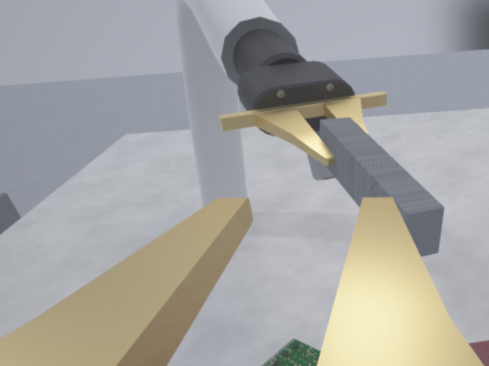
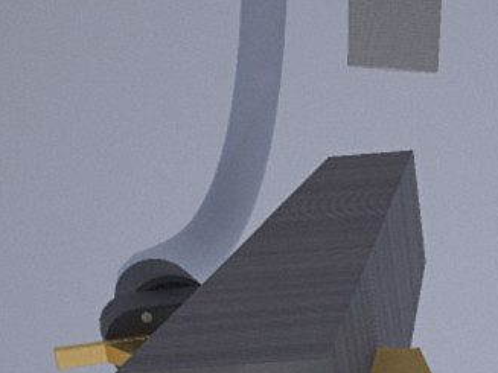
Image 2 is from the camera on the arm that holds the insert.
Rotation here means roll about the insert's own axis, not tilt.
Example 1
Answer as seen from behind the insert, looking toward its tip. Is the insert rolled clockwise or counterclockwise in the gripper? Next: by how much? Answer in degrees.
counterclockwise, 4 degrees

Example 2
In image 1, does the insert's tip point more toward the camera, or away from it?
toward
